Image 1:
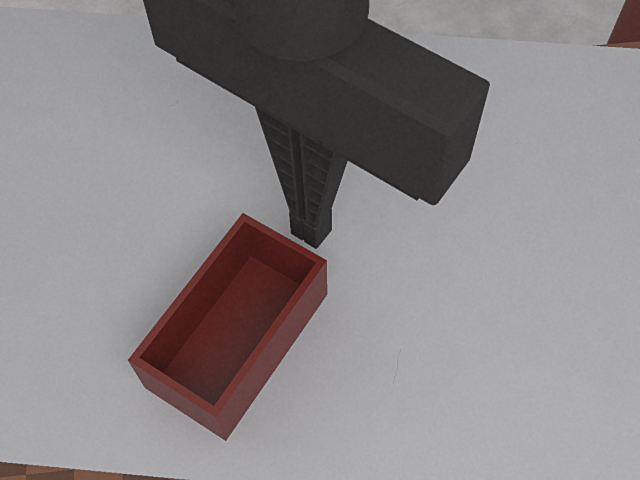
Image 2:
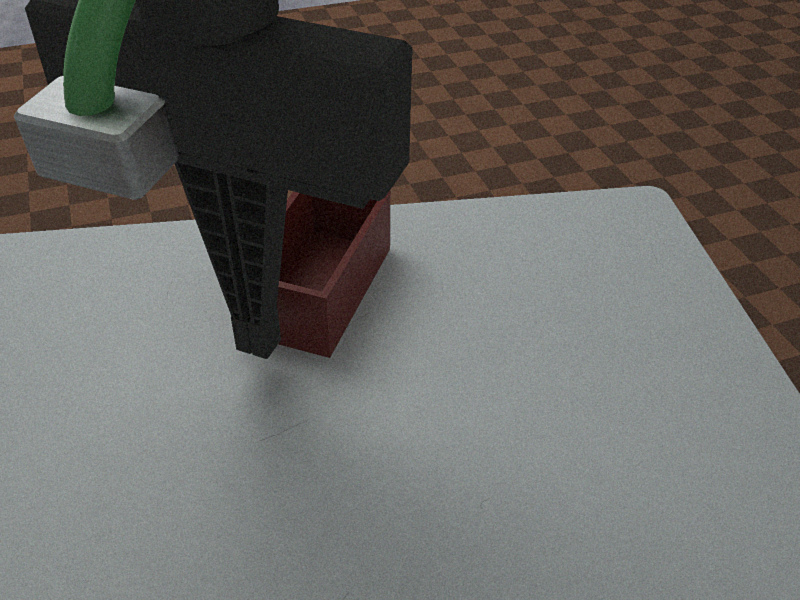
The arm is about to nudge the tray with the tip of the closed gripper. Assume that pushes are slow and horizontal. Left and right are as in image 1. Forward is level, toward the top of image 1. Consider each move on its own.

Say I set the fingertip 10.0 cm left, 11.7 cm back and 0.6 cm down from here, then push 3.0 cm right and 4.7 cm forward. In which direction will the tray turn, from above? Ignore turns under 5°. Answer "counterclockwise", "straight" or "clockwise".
clockwise

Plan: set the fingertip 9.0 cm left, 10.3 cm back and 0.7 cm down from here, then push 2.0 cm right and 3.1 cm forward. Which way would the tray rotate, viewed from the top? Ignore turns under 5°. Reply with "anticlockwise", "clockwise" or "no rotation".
clockwise

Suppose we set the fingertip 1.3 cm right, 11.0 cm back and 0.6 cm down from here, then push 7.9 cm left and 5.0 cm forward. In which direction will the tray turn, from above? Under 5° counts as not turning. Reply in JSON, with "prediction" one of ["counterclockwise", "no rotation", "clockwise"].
{"prediction": "clockwise"}
